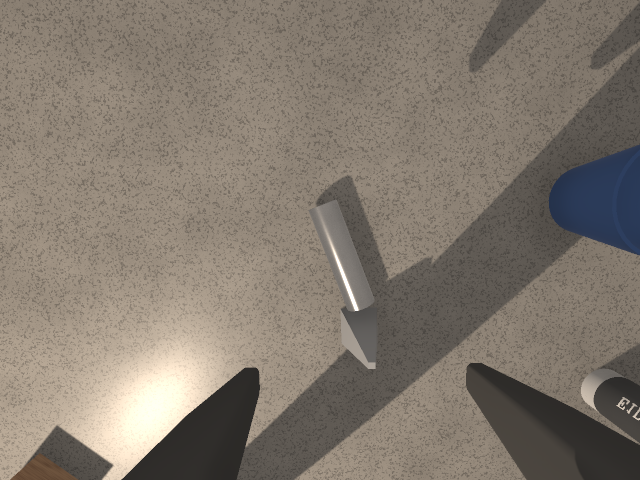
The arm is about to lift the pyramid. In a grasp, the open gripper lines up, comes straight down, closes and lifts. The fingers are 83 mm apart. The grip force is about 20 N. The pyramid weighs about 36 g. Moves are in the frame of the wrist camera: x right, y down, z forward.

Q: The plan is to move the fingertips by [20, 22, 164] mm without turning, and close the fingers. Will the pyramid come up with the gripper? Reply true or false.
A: true

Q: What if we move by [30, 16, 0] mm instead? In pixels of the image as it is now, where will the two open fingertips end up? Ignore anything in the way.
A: [334, 419] and [541, 415]

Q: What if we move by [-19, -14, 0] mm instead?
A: [213, 344] and [420, 340]

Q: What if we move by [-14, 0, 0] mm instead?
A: [223, 380] and [430, 376]

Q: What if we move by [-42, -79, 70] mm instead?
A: [214, 203] and [345, 200]
